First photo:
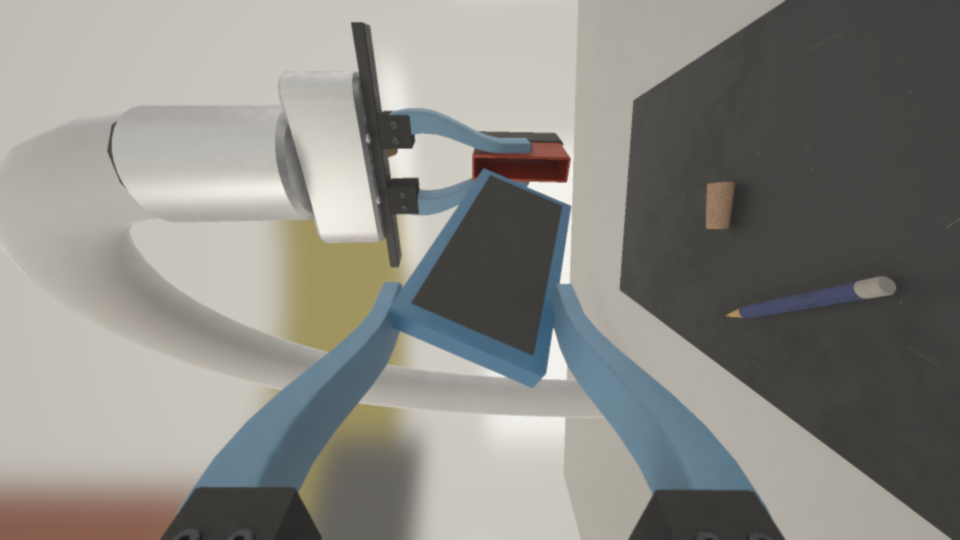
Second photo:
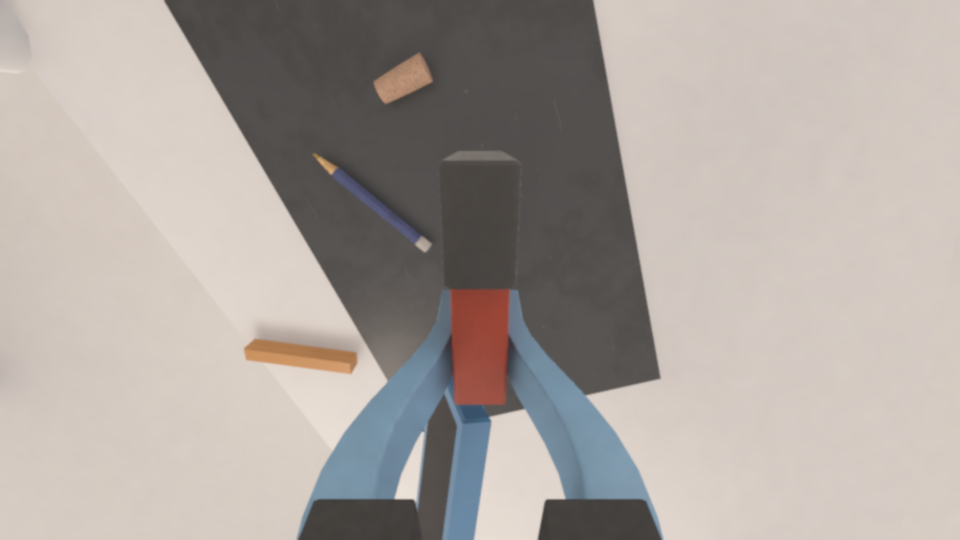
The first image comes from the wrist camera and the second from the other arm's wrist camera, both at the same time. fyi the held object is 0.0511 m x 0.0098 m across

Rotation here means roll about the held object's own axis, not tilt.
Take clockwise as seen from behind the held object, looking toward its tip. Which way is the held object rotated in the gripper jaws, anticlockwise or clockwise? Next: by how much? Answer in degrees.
16.2 degrees clockwise
